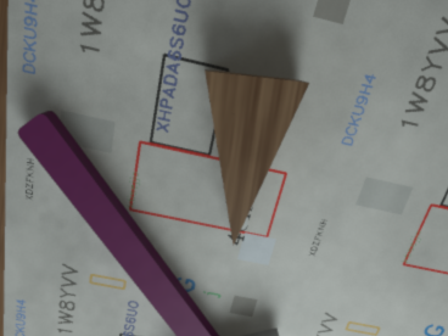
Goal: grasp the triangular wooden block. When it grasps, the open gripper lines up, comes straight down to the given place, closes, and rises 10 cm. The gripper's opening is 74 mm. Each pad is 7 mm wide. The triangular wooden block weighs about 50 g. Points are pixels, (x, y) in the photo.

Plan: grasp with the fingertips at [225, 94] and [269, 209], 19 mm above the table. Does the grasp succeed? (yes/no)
no
